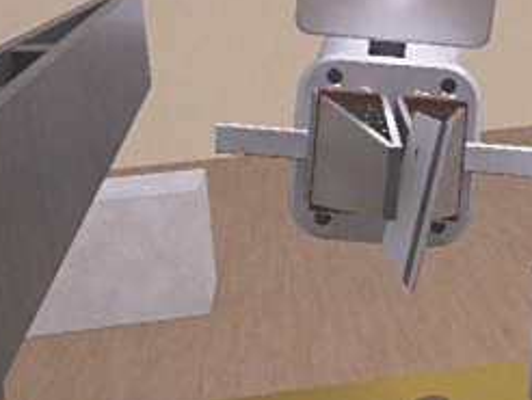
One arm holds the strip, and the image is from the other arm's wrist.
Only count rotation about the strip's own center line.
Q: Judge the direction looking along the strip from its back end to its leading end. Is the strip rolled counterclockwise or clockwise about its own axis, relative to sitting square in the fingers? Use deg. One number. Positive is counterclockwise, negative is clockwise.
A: 9.2

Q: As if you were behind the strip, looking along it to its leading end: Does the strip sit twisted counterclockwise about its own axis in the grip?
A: yes
